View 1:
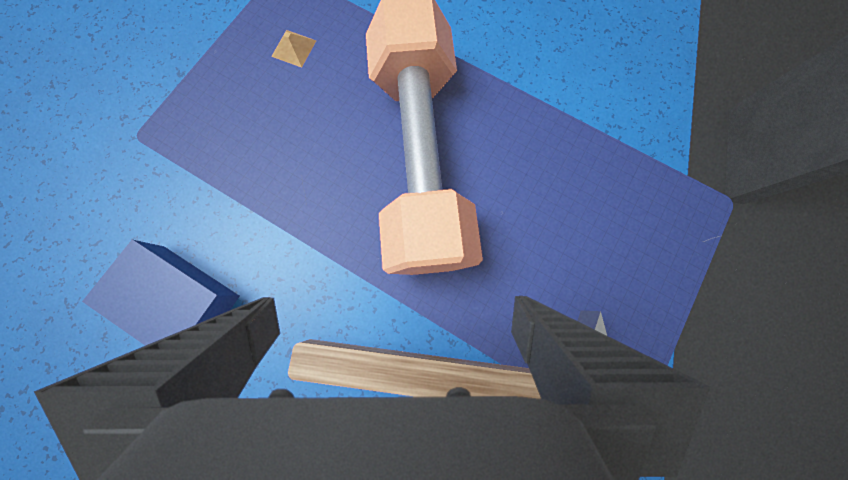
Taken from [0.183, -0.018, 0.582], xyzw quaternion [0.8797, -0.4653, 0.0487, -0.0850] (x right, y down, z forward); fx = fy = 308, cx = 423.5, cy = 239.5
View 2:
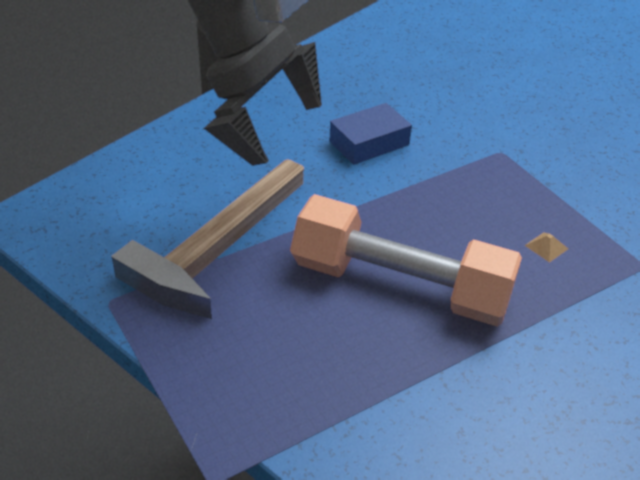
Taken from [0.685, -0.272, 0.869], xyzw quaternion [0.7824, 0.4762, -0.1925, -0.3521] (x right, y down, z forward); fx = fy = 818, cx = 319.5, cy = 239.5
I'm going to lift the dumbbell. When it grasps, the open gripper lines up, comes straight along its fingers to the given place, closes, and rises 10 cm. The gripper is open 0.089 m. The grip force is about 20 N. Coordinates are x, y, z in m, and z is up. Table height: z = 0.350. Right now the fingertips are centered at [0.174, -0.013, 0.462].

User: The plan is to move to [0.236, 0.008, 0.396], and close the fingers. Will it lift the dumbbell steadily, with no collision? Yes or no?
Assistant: No

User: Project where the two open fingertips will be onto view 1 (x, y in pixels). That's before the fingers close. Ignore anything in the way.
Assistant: [364, 207] and [506, 206]

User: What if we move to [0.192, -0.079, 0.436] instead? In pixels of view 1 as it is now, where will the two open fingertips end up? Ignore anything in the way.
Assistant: [445, 363] and [642, 362]

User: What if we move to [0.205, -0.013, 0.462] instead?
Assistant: [329, 247] and [553, 246]
